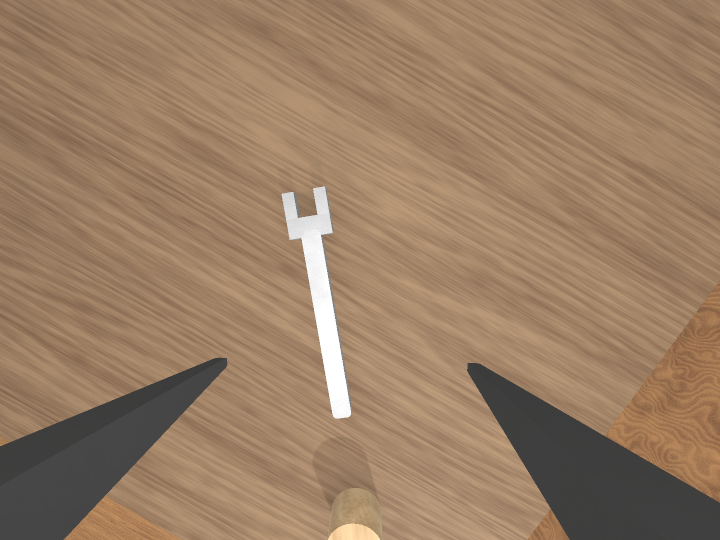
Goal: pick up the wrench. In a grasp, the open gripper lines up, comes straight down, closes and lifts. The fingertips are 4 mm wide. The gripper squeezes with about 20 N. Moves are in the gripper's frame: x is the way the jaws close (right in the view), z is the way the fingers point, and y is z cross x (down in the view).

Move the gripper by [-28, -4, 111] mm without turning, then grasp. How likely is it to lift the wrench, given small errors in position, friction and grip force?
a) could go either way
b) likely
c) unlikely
a

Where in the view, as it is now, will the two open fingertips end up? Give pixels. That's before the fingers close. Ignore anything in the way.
[263, 299] and [383, 300]

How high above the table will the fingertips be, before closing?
7 mm

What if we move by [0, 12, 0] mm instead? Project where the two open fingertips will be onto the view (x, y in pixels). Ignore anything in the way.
[228, 389] and [466, 395]

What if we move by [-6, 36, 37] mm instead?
[253, 396] and [429, 400]
